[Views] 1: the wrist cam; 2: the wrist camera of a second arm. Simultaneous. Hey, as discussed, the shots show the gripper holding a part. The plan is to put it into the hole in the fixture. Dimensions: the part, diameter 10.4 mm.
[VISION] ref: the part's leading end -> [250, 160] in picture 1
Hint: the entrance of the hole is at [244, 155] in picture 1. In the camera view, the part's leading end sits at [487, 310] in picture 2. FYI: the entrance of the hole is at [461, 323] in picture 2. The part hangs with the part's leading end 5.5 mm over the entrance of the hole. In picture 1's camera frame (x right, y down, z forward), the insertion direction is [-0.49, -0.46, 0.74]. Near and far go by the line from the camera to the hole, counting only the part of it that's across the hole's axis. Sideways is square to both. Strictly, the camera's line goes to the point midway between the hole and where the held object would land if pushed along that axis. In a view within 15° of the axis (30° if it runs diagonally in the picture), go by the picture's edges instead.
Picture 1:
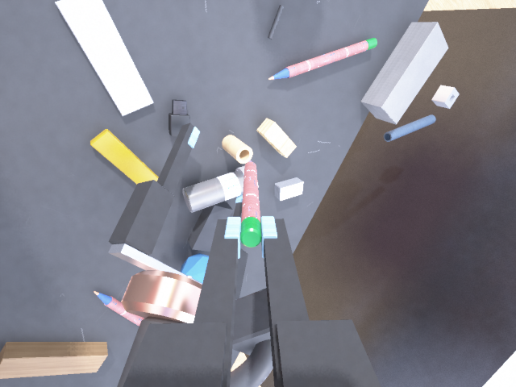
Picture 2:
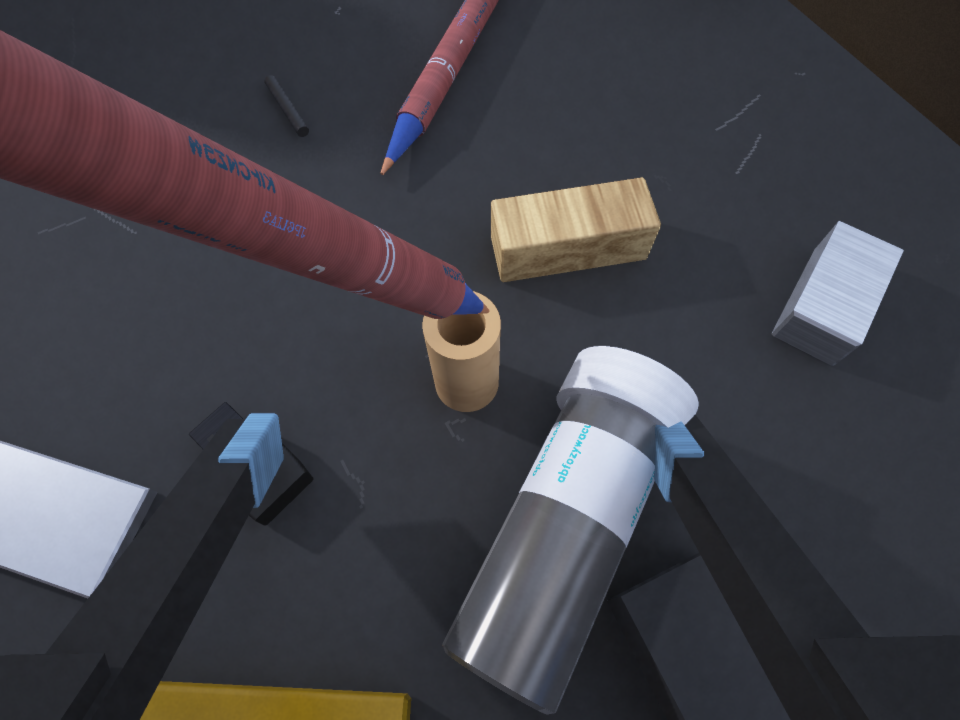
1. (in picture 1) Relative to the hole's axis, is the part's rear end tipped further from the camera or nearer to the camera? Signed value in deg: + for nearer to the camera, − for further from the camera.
27

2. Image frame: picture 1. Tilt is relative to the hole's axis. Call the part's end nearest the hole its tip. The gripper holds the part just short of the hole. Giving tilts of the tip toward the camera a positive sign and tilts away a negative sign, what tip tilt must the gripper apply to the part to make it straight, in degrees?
+27°

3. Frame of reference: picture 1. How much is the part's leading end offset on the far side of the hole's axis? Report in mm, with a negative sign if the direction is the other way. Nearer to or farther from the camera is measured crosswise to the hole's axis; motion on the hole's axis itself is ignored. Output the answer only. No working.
5.7

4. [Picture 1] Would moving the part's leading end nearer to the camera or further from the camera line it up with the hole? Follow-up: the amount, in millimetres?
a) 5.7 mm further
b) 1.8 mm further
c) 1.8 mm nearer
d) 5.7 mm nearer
d

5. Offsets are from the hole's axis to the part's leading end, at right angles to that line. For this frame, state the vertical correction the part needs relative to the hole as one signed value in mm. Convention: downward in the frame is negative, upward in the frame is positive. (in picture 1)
+0.9 mm

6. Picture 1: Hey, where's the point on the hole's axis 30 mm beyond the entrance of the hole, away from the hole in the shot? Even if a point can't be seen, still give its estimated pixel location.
[260, 167]

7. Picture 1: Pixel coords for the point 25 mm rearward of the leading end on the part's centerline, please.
[250, 168]

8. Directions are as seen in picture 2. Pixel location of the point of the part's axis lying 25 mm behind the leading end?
[431, 287]

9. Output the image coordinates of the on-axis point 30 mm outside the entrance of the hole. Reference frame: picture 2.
[454, 246]

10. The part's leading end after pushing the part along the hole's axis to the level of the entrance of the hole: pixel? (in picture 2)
[487, 322]

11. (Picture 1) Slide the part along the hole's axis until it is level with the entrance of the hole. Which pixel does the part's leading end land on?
[247, 158]
